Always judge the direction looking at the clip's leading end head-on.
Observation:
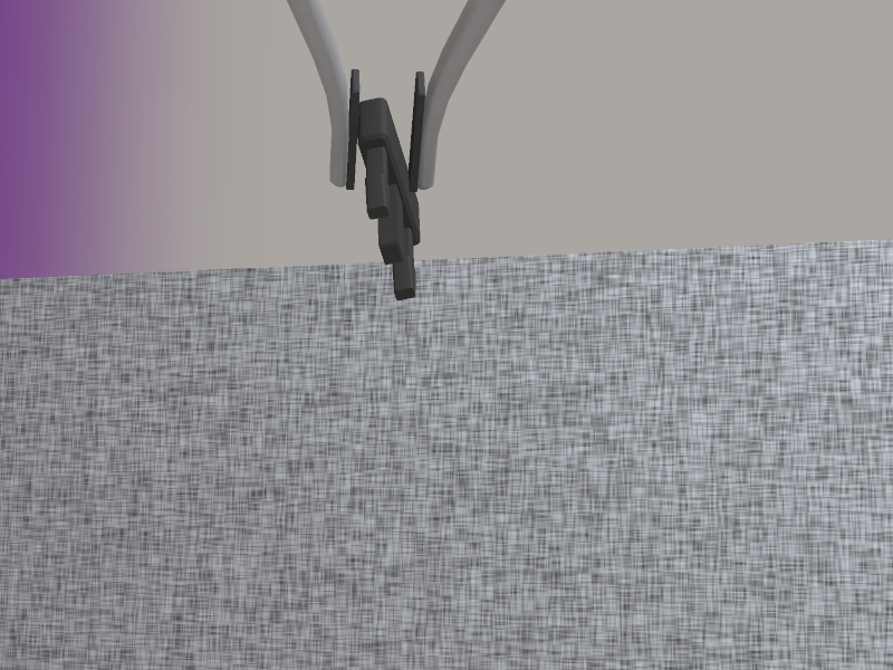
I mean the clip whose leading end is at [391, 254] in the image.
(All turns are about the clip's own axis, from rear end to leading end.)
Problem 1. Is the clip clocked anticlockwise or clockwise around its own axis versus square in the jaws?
Anticlockwise
